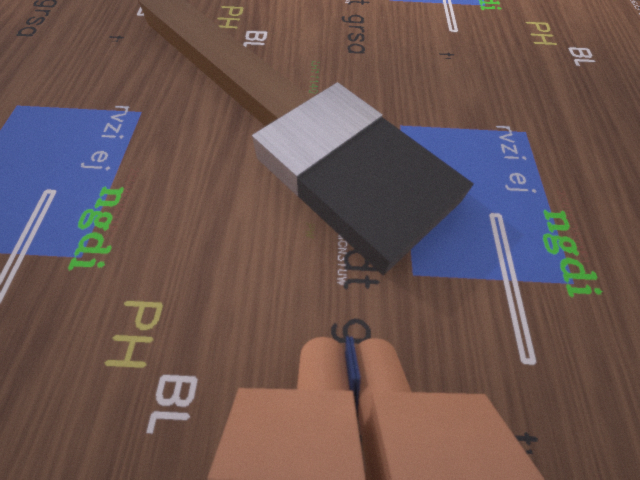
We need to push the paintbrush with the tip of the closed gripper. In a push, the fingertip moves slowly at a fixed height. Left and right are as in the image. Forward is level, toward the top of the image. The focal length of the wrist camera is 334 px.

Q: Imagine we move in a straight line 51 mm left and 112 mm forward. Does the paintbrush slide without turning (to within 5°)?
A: Yes.
